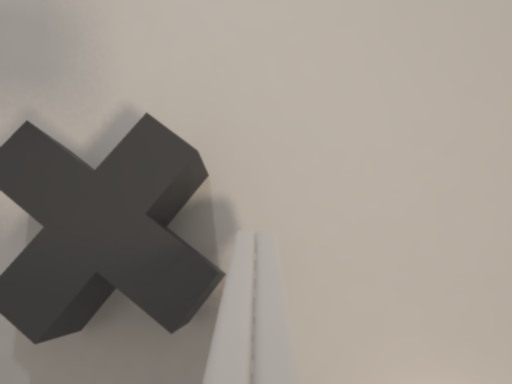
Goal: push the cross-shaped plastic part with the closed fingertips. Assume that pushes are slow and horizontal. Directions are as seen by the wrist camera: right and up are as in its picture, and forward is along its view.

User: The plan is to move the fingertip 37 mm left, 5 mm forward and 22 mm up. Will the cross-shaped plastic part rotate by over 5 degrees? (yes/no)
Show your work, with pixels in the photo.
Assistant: The push goes from (255, 242) to (134, 168).
In the photo, it goes mostly left.
The center of mass is at (112, 226). Projected to the push's height, it's at (101, 222).
The push's line passes above the center of mass.
Pushing left, above the center of mass, turns it counterclockwise.
Answer: yes
